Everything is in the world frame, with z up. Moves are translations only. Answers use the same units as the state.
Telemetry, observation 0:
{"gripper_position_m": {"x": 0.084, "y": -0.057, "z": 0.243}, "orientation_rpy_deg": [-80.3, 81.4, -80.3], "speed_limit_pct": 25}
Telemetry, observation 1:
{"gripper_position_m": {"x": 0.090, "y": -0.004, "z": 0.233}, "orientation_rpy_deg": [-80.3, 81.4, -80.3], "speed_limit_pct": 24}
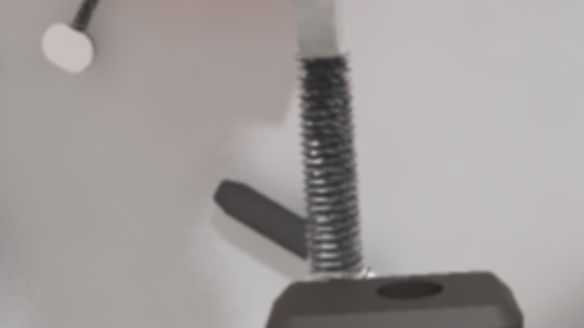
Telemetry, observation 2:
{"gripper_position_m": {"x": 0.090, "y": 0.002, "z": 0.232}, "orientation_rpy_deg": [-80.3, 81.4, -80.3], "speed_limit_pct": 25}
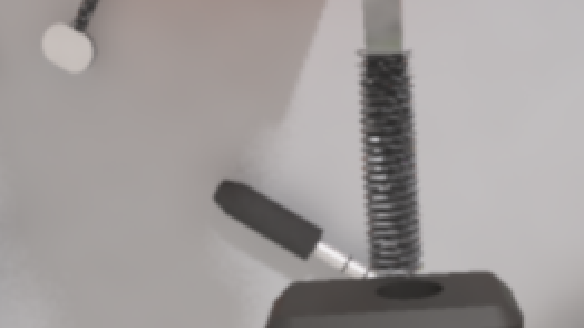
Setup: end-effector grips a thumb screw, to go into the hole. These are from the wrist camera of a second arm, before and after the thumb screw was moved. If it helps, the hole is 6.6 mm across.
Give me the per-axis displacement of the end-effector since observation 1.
{"x": 0.000, "y": 0.006, "z": -0.001}

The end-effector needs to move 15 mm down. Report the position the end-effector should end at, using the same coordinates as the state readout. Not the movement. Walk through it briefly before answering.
Now at {"x": 0.090, "y": 0.002, "z": 0.232}
Move by {"x": 0.000, "y": 0.000, "z": -0.015}
x: 0.090 + 0.000 = 0.090
y: 0.002 + 0.000 = 0.002
z: 0.232 - 0.015 = 0.217
Answer: {"x": 0.090, "y": 0.002, "z": 0.217}

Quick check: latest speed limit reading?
25%
